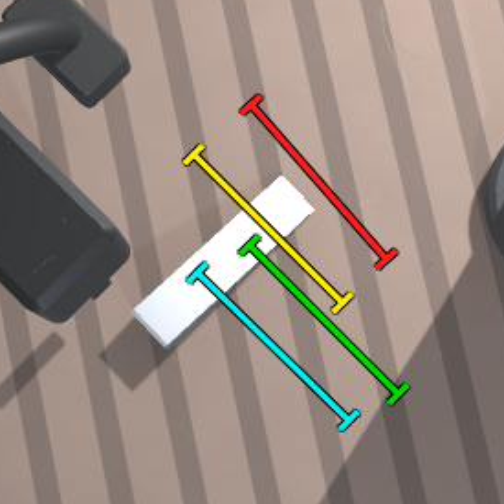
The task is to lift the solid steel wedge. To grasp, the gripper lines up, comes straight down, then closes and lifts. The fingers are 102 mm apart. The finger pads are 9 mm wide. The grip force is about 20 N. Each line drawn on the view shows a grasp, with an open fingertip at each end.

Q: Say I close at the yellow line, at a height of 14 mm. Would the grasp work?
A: No.
